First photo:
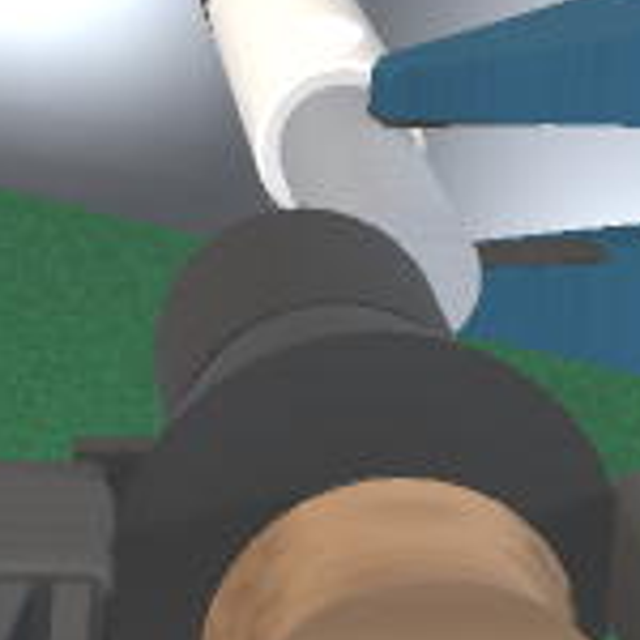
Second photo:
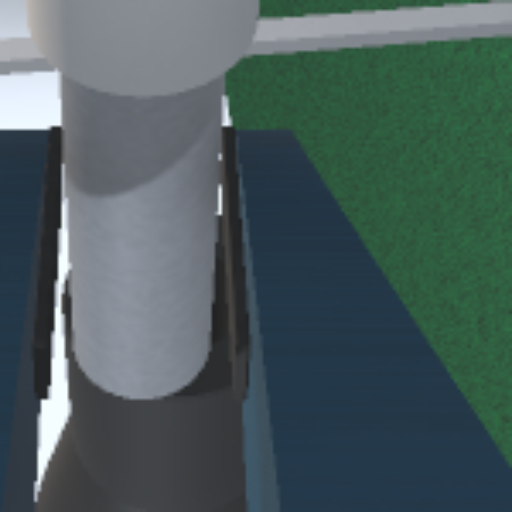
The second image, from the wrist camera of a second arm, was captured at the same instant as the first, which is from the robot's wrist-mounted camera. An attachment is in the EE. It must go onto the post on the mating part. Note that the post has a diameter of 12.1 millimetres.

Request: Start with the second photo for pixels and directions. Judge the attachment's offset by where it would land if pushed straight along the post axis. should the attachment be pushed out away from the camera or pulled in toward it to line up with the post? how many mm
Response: pulled in toward the camera, 8.8 mm

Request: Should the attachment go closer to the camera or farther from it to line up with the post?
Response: Closer

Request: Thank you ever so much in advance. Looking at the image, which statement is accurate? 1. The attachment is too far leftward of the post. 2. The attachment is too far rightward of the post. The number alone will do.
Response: 2

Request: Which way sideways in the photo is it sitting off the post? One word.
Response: right

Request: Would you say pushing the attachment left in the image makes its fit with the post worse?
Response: No
